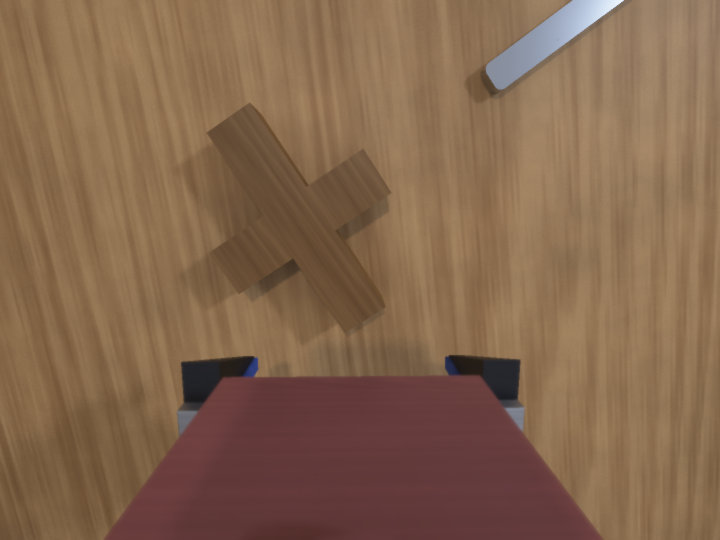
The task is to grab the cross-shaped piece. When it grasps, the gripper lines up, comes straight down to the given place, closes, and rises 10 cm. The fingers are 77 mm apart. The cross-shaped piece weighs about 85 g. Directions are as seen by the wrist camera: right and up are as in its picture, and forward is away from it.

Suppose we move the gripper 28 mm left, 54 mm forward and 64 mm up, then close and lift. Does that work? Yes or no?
Yes

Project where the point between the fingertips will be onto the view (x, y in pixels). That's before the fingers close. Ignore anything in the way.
(302, 222)

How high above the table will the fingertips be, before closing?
16 mm
